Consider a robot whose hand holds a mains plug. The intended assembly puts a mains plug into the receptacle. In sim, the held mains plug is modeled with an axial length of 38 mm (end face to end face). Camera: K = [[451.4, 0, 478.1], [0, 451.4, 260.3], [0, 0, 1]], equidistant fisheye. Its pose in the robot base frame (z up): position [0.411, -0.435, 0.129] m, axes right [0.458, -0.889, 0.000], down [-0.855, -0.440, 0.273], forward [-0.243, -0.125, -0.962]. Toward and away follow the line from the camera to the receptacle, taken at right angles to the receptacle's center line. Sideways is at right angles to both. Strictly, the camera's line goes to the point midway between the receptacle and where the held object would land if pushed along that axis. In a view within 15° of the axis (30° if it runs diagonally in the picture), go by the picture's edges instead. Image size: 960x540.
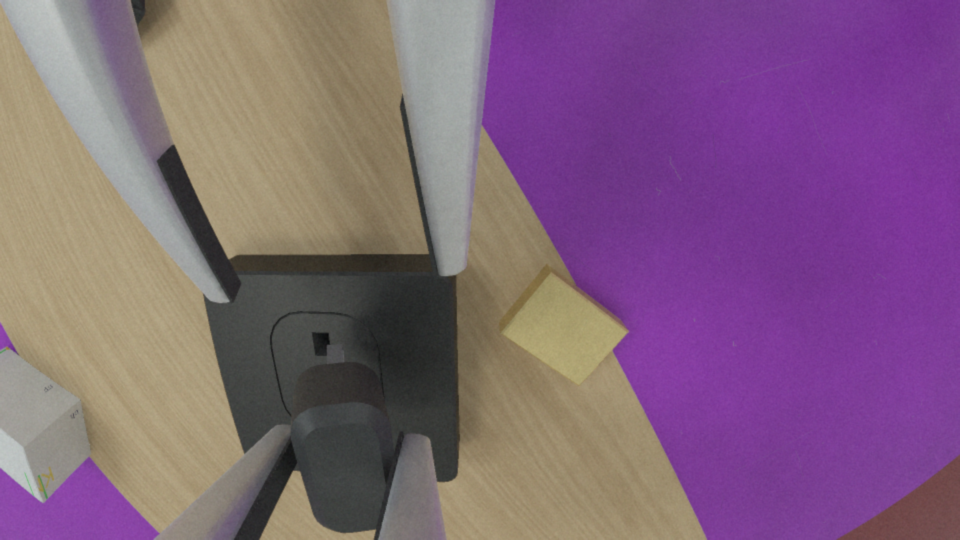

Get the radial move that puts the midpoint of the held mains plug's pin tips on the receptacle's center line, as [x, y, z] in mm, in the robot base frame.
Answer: [-5.0, 5.6, 0.0]
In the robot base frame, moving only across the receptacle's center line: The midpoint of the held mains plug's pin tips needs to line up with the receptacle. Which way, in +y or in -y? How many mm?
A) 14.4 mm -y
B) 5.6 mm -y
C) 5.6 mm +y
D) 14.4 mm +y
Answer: C
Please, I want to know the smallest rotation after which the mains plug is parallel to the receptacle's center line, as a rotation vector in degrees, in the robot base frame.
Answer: [-16, -8, 0]
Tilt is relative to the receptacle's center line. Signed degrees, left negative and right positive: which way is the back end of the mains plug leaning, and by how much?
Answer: +15°
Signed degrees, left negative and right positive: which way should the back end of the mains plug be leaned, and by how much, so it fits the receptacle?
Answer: -15°
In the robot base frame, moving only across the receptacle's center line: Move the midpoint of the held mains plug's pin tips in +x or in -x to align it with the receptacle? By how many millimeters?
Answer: 5.0 mm -x
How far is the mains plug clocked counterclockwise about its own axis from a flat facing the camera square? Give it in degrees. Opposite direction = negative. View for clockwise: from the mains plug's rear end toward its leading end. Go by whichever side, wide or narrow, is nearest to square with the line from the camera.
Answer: 4
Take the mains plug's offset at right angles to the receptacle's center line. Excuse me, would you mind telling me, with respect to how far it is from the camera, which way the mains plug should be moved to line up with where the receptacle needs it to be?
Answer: Farther from the camera
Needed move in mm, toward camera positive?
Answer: -5.4 mm
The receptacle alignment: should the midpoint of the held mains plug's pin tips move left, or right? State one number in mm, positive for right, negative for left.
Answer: -5.2
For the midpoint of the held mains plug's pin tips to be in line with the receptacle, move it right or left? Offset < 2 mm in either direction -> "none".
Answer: Left
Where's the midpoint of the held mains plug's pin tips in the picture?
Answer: [341, 390]
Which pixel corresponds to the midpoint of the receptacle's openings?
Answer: [326, 377]
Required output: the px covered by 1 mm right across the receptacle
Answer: 3.4
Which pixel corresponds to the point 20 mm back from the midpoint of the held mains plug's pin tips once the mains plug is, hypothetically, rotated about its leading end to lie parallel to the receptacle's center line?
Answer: [319, 433]
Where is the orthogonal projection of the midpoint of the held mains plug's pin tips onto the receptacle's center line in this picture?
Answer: [317, 394]
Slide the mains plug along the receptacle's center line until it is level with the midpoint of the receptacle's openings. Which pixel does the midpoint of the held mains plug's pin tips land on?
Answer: [349, 373]
